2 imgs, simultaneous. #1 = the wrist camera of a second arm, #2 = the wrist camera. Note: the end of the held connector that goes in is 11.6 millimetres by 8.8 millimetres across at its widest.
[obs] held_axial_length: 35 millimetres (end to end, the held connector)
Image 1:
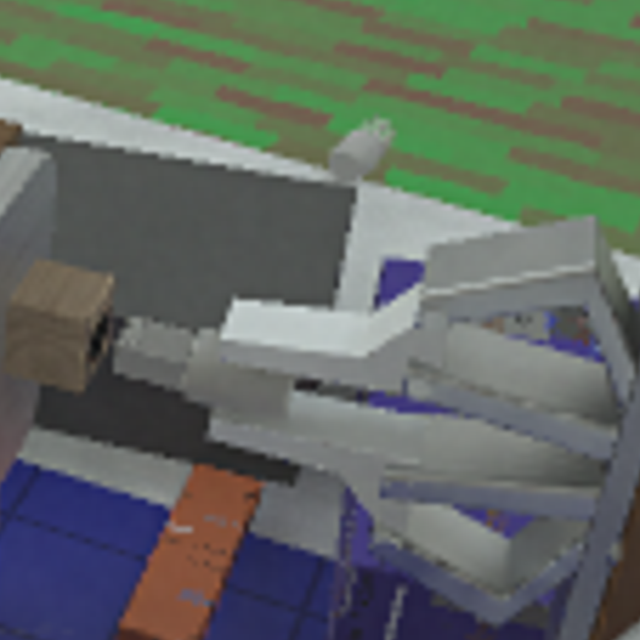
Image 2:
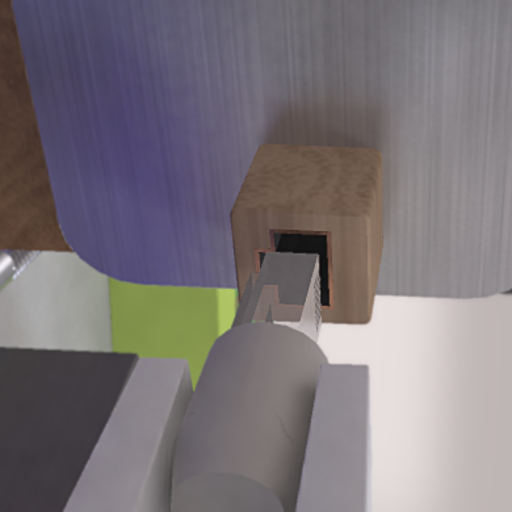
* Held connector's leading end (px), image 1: [121, 343]
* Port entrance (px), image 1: [99, 335]
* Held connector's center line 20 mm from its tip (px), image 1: [217, 369]
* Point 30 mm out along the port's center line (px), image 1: [243, 371]
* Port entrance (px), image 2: [302, 270]
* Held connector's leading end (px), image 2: [295, 287]
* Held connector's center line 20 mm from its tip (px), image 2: [261, 402]
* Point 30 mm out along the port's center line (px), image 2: [254, 444]
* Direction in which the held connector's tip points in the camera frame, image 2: [0.04, -0.48, 0.88]
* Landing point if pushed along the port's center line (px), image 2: [301, 264]
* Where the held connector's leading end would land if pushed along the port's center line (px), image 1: [97, 337]

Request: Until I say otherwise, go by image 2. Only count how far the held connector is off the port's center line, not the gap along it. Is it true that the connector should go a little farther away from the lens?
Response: Yes

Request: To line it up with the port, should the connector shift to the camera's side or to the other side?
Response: the other side

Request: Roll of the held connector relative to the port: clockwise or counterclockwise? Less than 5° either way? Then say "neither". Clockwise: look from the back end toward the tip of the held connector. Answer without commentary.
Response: neither

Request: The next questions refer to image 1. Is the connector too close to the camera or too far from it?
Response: Too close

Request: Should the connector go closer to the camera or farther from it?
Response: Farther

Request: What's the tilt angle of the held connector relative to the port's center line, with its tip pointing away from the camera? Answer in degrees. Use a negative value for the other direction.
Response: 0

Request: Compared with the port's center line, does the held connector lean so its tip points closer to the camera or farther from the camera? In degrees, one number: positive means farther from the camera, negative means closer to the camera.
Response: 0
